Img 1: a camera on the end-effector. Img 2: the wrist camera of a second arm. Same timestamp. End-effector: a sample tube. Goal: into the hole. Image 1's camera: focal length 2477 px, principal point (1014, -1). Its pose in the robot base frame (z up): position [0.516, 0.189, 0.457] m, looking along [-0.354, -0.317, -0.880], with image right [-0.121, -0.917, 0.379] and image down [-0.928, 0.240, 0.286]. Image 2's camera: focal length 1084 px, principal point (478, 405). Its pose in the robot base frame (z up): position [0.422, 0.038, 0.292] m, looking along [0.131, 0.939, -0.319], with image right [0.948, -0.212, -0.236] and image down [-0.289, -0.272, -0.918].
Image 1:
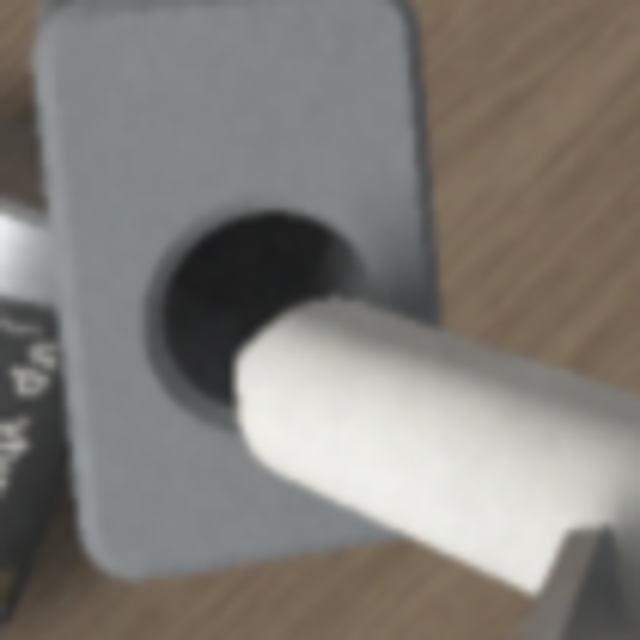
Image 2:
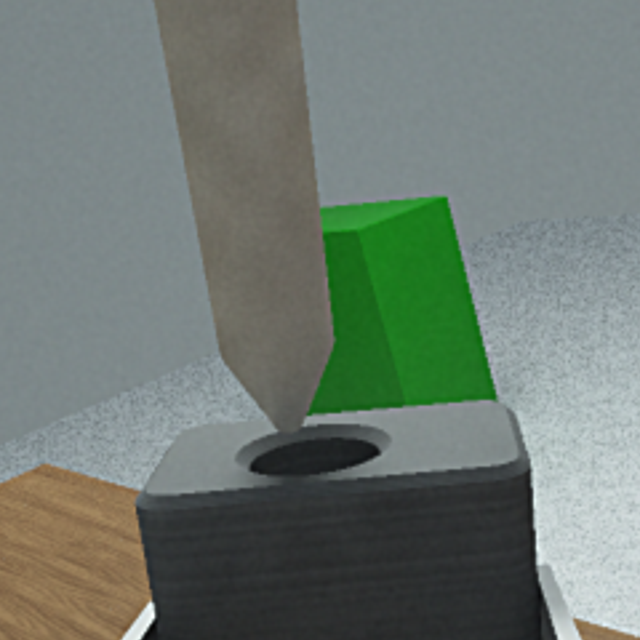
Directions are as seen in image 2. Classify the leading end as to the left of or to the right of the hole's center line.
Left
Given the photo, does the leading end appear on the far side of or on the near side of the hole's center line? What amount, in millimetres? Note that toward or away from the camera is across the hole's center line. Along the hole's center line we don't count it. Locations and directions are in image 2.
2.0 mm to the far side
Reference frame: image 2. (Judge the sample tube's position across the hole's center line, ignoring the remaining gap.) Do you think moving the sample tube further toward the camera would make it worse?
No
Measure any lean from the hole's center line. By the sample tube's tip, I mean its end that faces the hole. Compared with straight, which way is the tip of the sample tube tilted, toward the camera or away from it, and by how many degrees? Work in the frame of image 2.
Away from the camera, 20°
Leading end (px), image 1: (259, 363)
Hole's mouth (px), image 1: (271, 316)
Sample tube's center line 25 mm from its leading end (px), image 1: (386, 414)
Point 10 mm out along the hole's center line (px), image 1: (280, 344)
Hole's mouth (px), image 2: (314, 448)
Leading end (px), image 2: (289, 425)
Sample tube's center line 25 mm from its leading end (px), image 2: (266, 271)
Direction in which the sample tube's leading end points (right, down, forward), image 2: [0.01, 0.80, 0.60]
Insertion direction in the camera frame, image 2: [0.07, 0.95, 0.29]
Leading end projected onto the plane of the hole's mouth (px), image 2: (292, 446)
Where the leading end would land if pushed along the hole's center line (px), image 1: (256, 354)
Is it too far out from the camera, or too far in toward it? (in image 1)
Too far out from the camera, 2.9 mm.
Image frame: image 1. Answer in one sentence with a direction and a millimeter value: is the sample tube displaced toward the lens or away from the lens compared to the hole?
It is displaced 2.9 mm away from the lens.
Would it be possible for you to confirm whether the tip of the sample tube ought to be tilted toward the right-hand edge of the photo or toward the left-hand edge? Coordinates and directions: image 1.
It ought to be tilted toward the right-hand edge.
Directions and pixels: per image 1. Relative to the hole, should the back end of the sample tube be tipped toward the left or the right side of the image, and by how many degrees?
Toward the left side, 20 degrees
